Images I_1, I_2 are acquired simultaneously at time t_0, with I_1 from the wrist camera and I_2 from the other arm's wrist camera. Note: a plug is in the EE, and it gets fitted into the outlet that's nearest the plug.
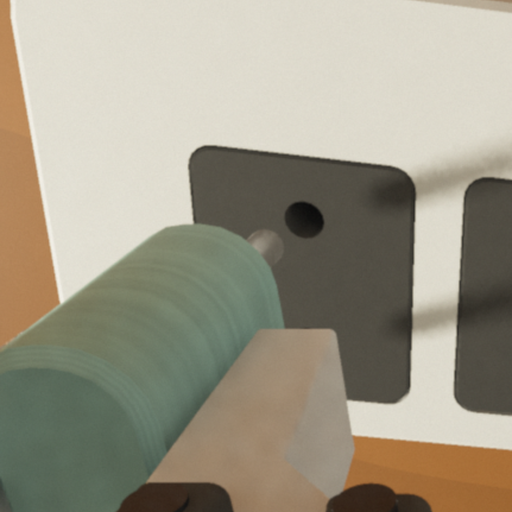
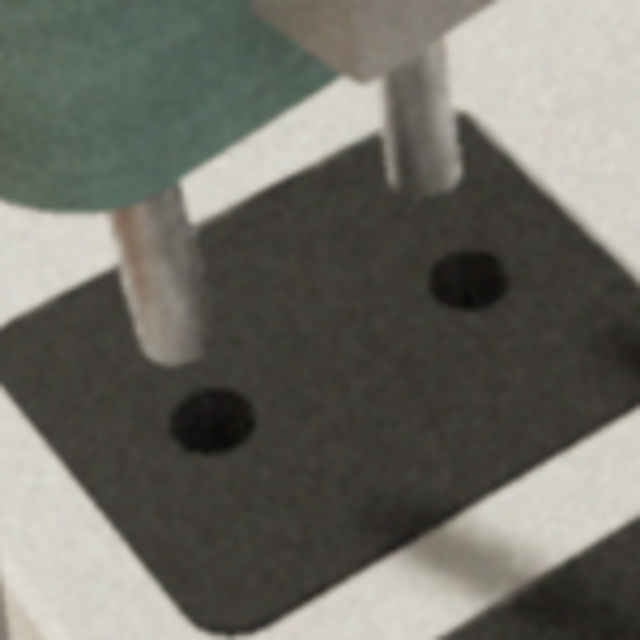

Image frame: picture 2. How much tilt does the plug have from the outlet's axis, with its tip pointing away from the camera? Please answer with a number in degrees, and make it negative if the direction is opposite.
-3

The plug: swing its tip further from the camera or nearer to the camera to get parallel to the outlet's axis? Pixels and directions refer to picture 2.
further

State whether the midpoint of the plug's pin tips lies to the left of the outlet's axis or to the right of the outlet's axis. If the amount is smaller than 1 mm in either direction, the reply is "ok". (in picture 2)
left

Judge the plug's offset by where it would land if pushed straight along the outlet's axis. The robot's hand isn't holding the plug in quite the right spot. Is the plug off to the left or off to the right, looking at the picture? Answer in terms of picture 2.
It's off to the left.

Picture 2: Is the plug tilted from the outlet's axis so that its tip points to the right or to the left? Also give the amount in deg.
right, 2 degrees

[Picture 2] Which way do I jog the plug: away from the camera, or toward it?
toward

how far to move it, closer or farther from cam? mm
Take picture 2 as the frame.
closer, 0.9 mm

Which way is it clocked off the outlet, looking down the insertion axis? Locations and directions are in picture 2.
Counterclockwise
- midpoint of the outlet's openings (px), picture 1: (306, 284)
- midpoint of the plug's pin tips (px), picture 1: (281, 311)
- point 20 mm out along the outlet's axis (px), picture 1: (264, 351)
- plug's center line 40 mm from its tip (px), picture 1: (139, 485)
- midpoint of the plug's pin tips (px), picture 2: (306, 259)
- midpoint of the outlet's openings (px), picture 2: (344, 349)
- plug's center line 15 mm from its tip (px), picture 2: (267, 54)
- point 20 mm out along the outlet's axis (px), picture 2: (310, 104)
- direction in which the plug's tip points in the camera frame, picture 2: [0.05, 0.60, 0.80]
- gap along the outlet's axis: 7.2 mm
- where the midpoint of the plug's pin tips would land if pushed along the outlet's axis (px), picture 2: (318, 340)
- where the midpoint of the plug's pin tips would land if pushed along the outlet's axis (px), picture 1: (295, 288)

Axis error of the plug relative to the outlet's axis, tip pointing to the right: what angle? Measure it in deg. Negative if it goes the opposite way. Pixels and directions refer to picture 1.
+4

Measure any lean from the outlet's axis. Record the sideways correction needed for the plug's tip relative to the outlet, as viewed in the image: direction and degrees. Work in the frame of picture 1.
Left, 4°
